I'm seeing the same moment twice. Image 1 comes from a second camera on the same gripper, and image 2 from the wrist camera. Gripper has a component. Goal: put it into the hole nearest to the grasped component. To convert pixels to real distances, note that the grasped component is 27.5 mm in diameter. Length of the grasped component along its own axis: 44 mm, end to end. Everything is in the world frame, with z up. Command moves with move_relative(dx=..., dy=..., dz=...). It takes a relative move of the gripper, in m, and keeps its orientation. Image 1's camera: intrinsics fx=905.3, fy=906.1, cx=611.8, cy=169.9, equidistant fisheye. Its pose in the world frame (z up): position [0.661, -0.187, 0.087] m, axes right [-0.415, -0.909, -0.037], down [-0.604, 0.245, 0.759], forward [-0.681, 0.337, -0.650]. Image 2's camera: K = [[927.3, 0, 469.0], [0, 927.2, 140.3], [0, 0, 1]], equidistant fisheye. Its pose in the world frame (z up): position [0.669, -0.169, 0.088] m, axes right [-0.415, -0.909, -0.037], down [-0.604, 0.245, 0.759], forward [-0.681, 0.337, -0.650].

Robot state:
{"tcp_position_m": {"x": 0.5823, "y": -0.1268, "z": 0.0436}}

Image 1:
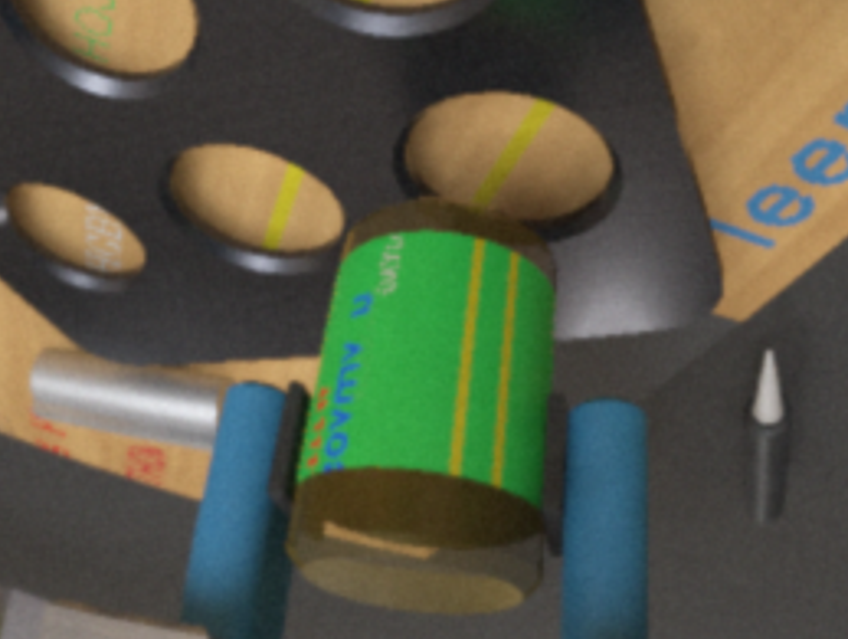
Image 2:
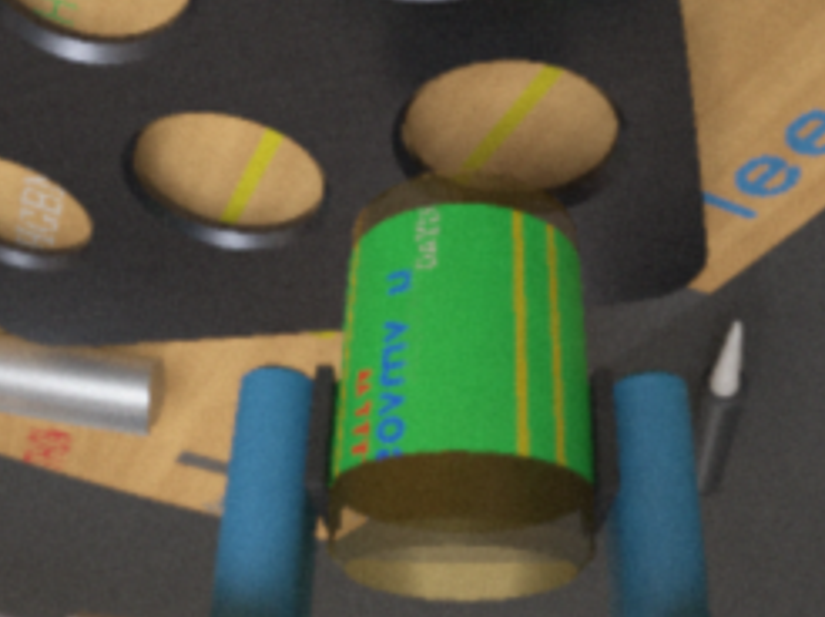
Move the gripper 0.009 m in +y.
move_relative(dx=0.0000, dy=0.0090, dz=0.0000)
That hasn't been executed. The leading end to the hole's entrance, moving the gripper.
move_relative(dx=-0.0030, dy=-0.0047, dz=-0.0140)
